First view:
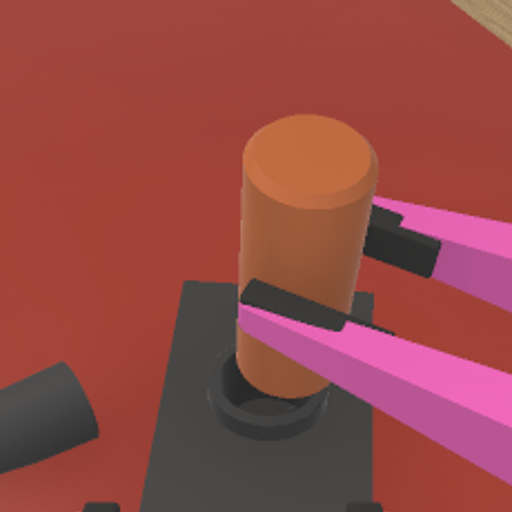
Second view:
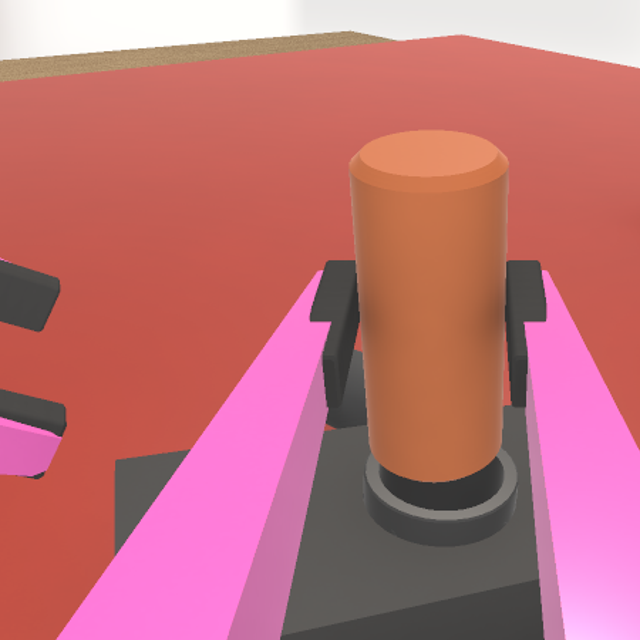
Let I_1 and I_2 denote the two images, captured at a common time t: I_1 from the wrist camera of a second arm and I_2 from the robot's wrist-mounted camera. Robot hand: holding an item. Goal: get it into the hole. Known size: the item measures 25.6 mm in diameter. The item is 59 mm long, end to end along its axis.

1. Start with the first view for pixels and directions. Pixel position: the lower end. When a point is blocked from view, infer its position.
(287, 361)
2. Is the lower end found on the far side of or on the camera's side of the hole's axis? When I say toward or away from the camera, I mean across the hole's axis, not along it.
camera's side
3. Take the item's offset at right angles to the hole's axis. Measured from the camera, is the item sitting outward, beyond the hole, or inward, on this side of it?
Inward
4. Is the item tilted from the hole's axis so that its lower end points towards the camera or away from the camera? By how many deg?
6° away
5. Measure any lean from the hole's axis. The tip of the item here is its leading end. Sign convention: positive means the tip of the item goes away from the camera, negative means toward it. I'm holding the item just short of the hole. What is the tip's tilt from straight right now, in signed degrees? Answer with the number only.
6
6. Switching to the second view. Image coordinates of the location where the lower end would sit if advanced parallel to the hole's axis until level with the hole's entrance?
(432, 486)
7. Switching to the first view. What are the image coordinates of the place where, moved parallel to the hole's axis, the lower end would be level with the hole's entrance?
(285, 389)
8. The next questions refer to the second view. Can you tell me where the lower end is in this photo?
(436, 444)
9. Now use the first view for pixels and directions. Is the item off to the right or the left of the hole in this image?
The right
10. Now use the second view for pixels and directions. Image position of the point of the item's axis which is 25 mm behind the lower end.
(433, 334)
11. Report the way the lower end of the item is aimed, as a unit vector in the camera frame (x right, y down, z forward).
[0.00, 0.87, 0.49]
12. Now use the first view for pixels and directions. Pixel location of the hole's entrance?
(268, 378)
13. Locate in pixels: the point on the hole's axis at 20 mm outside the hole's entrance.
(270, 320)
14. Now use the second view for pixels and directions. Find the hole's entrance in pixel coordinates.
(441, 469)
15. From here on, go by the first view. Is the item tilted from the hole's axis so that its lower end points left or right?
left
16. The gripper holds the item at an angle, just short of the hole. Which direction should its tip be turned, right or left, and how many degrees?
Right, 2 degrees
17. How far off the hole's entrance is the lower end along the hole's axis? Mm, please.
10.3 mm
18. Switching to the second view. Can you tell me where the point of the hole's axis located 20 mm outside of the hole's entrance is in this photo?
(448, 386)
